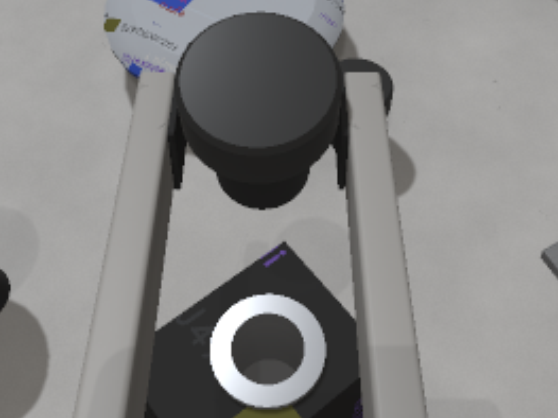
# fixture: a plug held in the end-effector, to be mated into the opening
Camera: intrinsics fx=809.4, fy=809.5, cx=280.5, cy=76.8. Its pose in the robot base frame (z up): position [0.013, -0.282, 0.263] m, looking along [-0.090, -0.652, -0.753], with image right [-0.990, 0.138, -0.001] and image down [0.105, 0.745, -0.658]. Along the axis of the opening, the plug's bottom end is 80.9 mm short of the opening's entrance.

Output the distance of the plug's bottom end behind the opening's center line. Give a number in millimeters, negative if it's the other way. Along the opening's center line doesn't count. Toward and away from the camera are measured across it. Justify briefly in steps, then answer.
Bottom at (262, 165), opening at (267, 348)
Gap along the axis ≈ 80.9 mm
Pushed straight in, it lands at (268, 336)
Its miss has a component of 11.1 px away from the viewer
Scale that way ≈ 3.57 px/mm
Offset = 11.1 / 3.57 = 3.1 mm
So: 3.1
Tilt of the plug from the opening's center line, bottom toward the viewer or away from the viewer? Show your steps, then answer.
If it were straight, the plug would be seen about 35° from end-on
It's seen about 25° from end-on
Its top leans 35 - 25 = 10° toward the viewer, so its bottom points away from the viewer
So: Away
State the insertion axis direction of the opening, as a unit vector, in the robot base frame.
[0.00, 0.00, -1.00]
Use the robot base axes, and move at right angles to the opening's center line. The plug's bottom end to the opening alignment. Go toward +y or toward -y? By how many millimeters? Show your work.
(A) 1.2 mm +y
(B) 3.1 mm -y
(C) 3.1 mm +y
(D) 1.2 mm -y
Move to the right ≈ -0.2 mm, along [-1.00, 0.10, 0.00]
Move away from the viewer ≈ -3.1 mm, along [-0.10, -1.00, 0.00]
y: -0.2 × 0.1 + -3.1 × -1.0 = 3.1 mm
So: C
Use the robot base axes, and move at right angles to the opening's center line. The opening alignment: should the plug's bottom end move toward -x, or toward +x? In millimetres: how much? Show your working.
Move to the right ≈ -0.2 mm, along [-1.00, 0.10, 0.00]
Move away from the viewer ≈ -3.1 mm, along [-0.10, -1.00, 0.00]
x: -0.2 × -1.0 + -3.1 × -0.1 = 0.5 mm
So: +x, 0.5 mm
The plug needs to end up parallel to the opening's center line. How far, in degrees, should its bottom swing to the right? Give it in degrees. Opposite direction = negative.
-1
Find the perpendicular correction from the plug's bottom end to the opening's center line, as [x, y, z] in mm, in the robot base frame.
[0.5, 3.1, 0.0]
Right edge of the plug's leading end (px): (309, 163)
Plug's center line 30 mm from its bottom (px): (258, 87)
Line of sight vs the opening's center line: 23°
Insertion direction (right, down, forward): [0.00, 0.66, 0.75]
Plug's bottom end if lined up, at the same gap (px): (262, 178)
